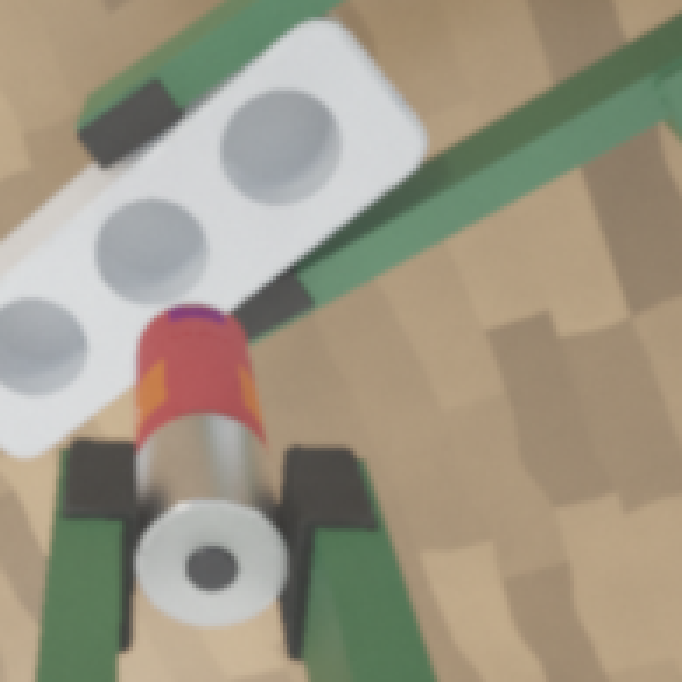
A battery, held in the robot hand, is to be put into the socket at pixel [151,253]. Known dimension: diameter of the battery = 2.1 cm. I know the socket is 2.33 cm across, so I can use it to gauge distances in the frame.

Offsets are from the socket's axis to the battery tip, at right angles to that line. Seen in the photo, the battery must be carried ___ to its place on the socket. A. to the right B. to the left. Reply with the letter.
B
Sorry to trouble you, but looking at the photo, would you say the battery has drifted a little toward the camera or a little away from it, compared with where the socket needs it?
away
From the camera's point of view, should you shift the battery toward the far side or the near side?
The near side
